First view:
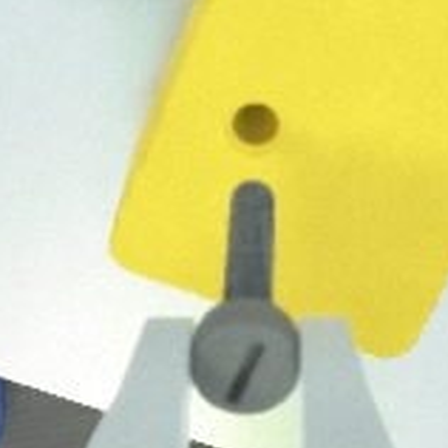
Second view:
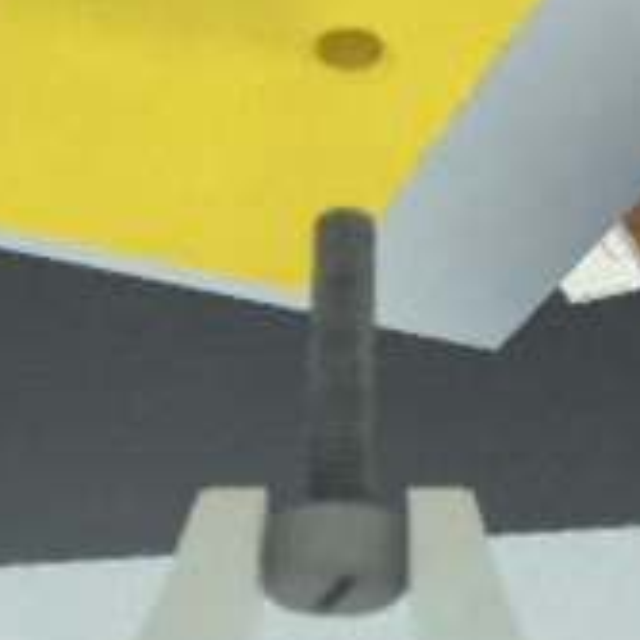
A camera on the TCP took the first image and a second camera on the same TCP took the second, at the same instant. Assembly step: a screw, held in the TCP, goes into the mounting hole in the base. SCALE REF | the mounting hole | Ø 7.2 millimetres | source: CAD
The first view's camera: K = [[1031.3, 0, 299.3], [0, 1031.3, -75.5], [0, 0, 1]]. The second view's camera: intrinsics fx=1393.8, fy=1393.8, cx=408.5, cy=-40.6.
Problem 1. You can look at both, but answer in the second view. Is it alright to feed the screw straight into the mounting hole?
Yes. It's lined up and straight, so push it straight in.
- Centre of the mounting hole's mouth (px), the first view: (255, 128)
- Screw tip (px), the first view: (252, 198)
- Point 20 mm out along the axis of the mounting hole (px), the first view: (252, 198)
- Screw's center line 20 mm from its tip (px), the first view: (248, 291)
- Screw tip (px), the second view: (344, 222)
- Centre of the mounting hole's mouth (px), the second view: (349, 58)
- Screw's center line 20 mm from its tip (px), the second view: (339, 425)
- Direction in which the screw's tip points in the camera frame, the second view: [-0.01, -0.72, 0.70]
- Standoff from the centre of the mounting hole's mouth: 20 mm
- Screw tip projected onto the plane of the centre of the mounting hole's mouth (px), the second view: (349, 58)
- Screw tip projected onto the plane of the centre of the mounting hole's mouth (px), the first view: (255, 128)
